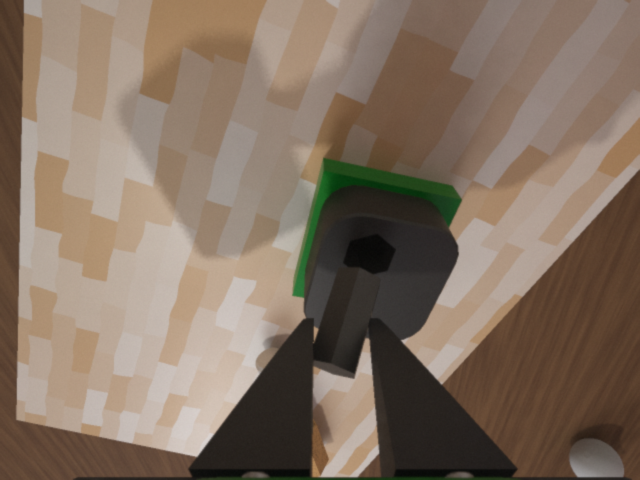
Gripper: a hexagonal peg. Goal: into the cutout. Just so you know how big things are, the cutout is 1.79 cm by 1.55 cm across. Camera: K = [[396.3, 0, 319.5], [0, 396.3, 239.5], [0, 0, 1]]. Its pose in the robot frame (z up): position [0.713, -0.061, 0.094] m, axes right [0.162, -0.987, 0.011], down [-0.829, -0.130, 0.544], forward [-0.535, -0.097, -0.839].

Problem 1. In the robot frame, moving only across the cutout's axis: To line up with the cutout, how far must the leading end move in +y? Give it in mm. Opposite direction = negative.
-3.2
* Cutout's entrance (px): [369, 256]
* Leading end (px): [359, 277]
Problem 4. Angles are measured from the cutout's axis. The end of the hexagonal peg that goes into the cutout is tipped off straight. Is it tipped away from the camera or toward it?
toward
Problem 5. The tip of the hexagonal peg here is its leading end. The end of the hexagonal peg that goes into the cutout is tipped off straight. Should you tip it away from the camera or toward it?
away
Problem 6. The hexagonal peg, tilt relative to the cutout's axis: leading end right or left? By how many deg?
Right, 23.7°
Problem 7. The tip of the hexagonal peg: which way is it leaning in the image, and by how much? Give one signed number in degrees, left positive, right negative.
-23.7°
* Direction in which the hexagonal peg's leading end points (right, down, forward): [0.31, -0.84, 0.45]
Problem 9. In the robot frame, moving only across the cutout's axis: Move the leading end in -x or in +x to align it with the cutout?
+x
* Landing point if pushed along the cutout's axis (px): [357, 264]
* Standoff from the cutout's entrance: 7.1 mm
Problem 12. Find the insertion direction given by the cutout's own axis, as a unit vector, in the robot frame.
[0.00, 0.00, -1.00]
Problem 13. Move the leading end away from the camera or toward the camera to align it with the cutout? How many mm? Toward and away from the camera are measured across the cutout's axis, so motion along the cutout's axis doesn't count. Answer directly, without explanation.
Toward, 2.5 mm
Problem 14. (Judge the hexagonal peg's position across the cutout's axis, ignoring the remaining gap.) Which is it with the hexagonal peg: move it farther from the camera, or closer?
Move it closer to the camera, 2.5 mm.
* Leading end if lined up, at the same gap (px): [371, 269]
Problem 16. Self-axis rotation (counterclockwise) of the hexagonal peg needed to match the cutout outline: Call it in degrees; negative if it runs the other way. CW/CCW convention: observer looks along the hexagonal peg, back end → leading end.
-12.2
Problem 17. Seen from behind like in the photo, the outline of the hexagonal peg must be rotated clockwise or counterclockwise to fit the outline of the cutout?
clockwise
